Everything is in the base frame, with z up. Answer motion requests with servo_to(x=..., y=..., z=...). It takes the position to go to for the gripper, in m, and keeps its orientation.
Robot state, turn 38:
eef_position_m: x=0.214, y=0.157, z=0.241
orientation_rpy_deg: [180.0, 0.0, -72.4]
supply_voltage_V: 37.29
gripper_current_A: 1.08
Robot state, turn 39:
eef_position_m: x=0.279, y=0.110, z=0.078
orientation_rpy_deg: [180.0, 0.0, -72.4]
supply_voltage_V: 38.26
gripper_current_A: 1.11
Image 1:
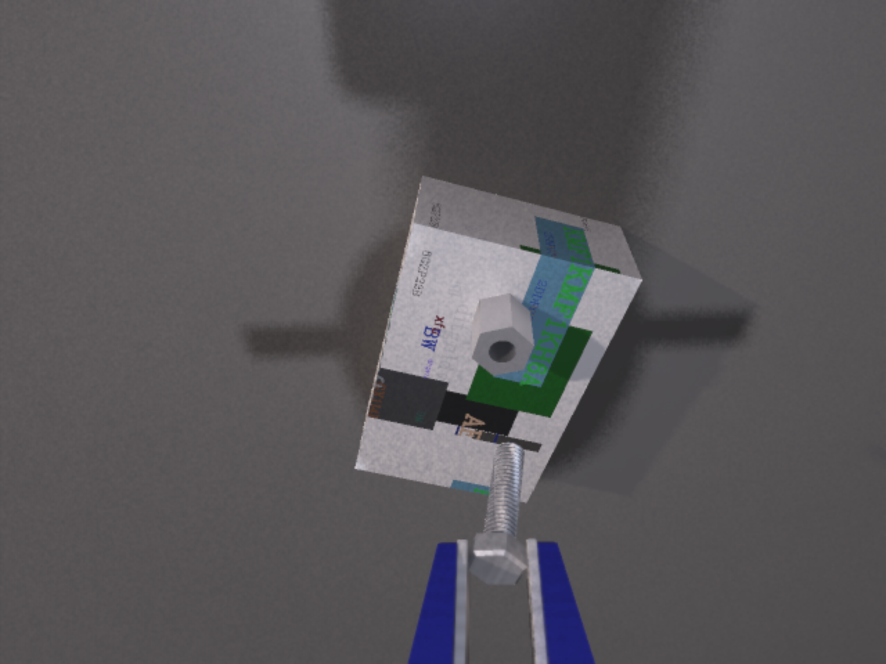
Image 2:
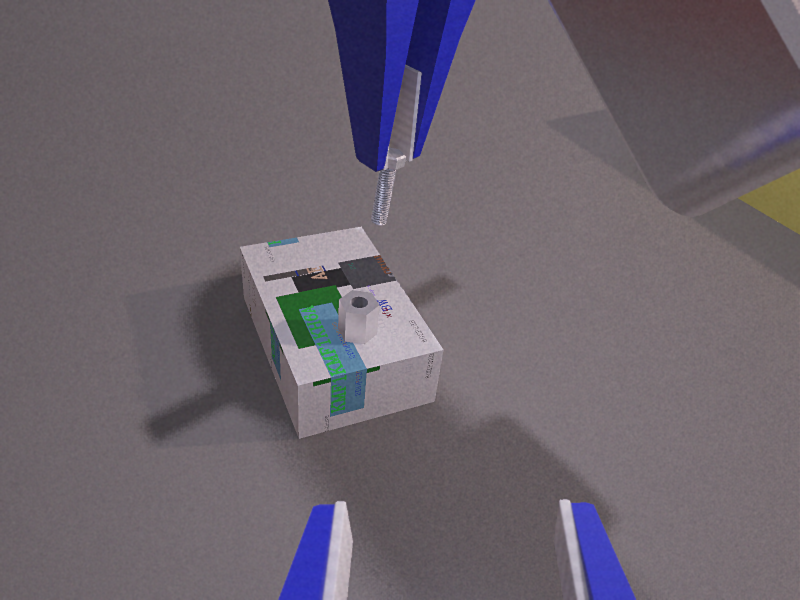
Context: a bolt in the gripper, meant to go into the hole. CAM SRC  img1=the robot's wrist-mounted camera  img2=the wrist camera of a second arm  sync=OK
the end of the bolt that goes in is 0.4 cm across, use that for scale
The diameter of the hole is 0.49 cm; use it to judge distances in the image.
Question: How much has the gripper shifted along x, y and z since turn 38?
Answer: x=0.065, y=-0.047, z=-0.163
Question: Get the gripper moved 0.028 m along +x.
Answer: servo_to(x=0.307, y=0.110, z=0.078)
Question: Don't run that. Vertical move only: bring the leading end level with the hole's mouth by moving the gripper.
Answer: servo_to(x=0.279, y=0.110, z=0.048)
